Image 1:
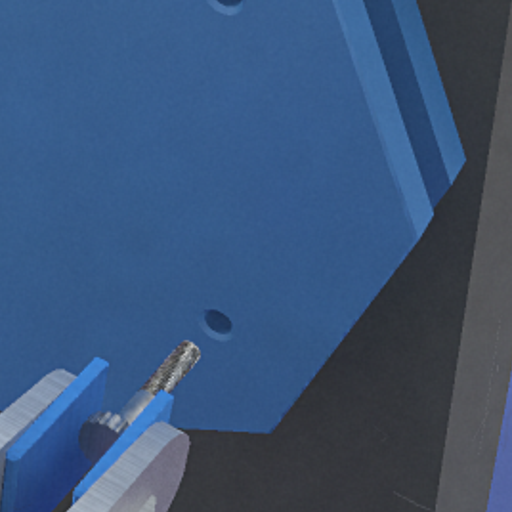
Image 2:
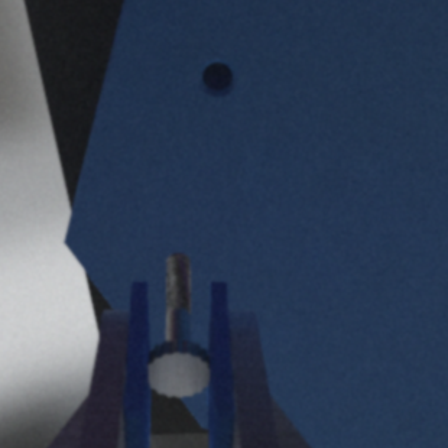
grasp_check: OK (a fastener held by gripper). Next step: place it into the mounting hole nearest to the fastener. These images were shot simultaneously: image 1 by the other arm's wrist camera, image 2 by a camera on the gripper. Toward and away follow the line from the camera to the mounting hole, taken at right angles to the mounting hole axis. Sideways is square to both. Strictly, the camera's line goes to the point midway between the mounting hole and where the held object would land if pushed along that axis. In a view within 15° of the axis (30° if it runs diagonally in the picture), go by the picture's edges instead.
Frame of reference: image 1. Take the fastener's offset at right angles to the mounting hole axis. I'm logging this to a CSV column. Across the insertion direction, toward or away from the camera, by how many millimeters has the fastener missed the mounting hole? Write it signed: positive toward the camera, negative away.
17
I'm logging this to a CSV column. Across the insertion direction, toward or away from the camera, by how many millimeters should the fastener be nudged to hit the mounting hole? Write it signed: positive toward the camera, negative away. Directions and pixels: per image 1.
-17
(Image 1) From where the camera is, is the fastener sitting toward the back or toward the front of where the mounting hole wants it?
front
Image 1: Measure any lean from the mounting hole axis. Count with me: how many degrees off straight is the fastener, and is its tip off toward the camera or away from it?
3 degrees, away from the camera.
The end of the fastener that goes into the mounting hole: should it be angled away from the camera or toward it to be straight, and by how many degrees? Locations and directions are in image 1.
Toward the camera, 3°
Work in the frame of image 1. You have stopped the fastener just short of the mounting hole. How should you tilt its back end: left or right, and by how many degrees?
Right, 4°
